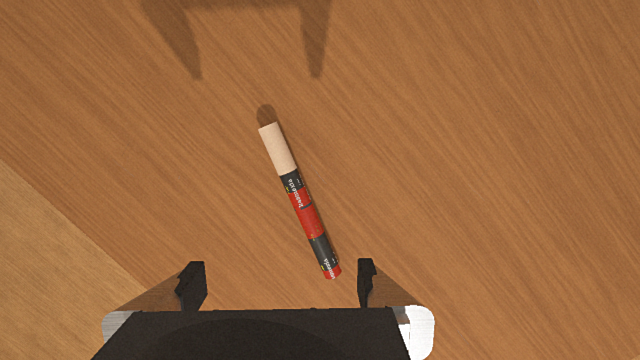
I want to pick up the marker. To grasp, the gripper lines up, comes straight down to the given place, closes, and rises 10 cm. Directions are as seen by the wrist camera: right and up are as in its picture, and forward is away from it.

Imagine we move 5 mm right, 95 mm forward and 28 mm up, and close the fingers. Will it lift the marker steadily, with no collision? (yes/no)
no
